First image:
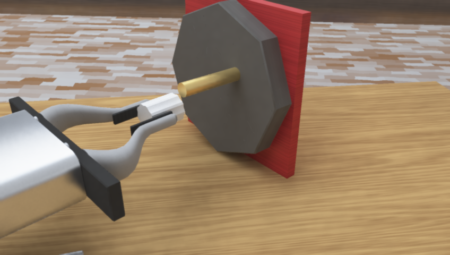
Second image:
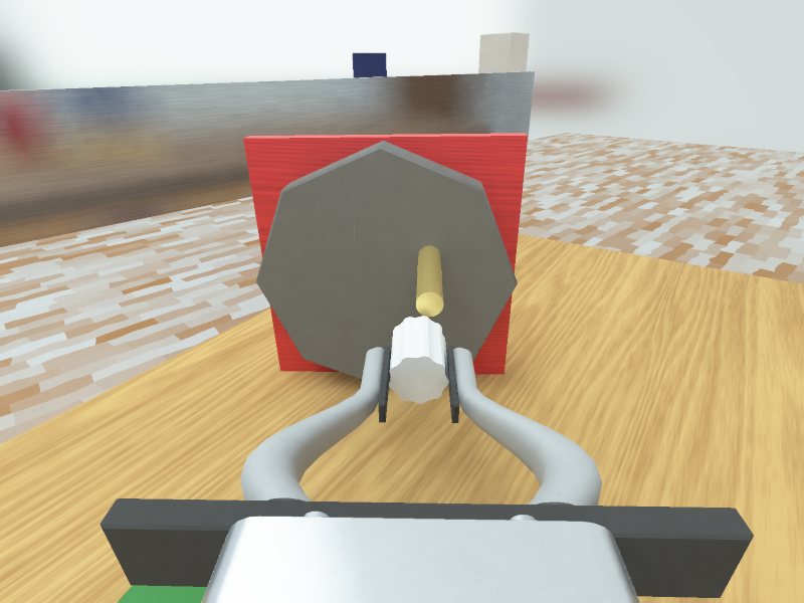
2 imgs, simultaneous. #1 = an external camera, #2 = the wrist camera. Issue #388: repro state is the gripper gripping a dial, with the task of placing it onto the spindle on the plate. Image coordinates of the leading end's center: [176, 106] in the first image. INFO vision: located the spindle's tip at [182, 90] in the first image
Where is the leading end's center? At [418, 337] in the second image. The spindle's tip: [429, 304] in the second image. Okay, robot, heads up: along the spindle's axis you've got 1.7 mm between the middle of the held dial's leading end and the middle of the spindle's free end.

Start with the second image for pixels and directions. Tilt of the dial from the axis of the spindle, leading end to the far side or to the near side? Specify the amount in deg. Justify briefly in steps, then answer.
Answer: Leading end at [418, 337]
20 mm back along its center line: [418, 378]
If it were straight, that would be at [417, 375]
The difference has a component of 2.3 px to the far side
At about 3.01 px/mm, that's 2.3 / 3.01 = 0.8 mm
Its tail end leans asin(0.8 / 20) = 2° that way, so its leading end points to the near side
So: 2 deg to the near side
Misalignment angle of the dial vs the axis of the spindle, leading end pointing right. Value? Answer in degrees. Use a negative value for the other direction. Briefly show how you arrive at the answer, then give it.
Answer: Leading end at [418, 337]
20 mm back along its center line: [418, 378]
If it were straight, that would be at [417, 375]
The difference has a component of 1.3 px right
At about 3.67 px/mm, that's 1.3 / 3.67 = 0.4 mm
Its tail end leans asin(0.4 / 20) = 1° that way, so its leading end points left
So: -1
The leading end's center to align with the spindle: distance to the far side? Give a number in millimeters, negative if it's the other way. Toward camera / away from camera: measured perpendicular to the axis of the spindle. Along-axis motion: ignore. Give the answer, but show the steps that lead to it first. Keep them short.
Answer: The second image: leading end at [418, 337], spindle at [429, 304]
The first image: leading end at [176, 106], spindle at [182, 90]
Let g be the gap along the axis, d the offset away from the second image's camera, and s the offset to the right in the second image
s ≈ -3.3 mm
In the second image it looks 10.3 mm out along the axis: 0.46 g + 0.89 d + 0.02 s = 10.3
In the first image it looks 5.7 mm out along the axis: 0.85 g + 0.25 d - 0.47 s = 5.7
Solving: g = 1.7 mm, d = 10.8 mm
So: -10.8
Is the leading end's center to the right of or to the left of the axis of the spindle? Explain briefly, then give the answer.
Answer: Leading end at [418, 337], spindle at [429, 304]
Gap along the axis ≈ 1.7 mm
Pushed straight on, it lands at [418, 334]
Its miss has a component of 10.7 px left
Scale that way ≈ 3.25 px/mm
Offset = 10.7 / 3.25 = 3.3 mm
So: Left
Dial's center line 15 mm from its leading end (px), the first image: [154, 114]
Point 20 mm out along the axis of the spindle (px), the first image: [151, 99]
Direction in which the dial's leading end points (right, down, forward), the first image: [0.74, -0.33, 0.59]
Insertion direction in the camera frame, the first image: [0.75, -0.29, 0.59]
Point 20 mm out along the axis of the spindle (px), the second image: [429, 338]
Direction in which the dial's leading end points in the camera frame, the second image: [0.03, -0.48, 0.88]
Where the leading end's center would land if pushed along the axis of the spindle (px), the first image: [178, 105]
